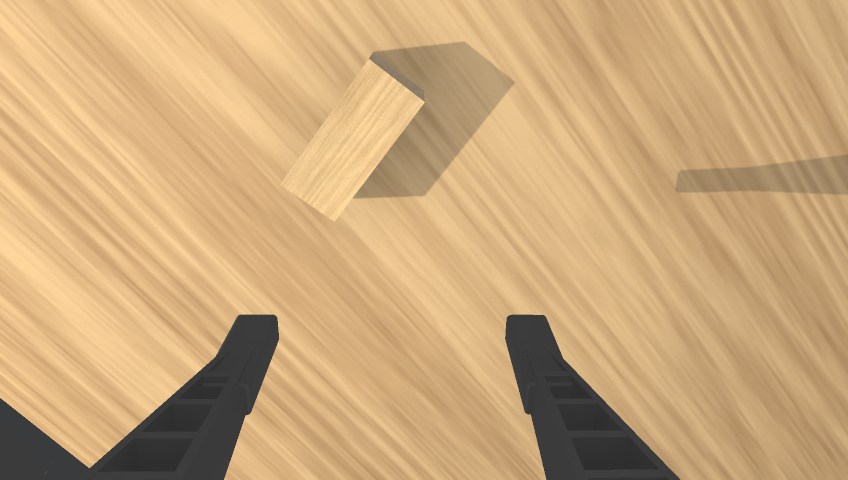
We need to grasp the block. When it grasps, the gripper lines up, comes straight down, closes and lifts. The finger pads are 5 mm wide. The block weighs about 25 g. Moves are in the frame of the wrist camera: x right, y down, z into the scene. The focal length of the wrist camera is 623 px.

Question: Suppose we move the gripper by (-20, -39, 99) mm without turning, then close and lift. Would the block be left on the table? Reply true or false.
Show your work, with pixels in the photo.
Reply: Open fingertips: (286, 200) and (427, 201)
Their height above the table: 8 mm
Way in: clear.
The fingers overlap it by 21 mm from their tips.
They meet a corner or a slope.
That's too steep for friction to hold.
Answer: true

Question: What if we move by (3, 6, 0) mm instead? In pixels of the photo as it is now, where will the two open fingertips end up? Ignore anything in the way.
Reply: (291, 352) and (518, 352)

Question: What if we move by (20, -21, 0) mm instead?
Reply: (354, 247) and (581, 248)

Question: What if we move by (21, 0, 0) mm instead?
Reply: (361, 328) and (588, 328)

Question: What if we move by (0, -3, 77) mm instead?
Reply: (325, 292) and (479, 292)
